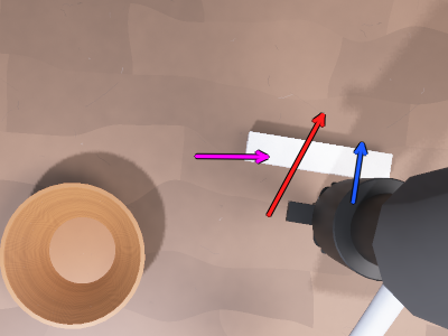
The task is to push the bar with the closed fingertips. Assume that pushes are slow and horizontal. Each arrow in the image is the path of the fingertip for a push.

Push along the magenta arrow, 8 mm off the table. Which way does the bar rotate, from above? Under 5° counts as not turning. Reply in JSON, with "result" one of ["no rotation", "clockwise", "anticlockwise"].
{"result": "no rotation"}
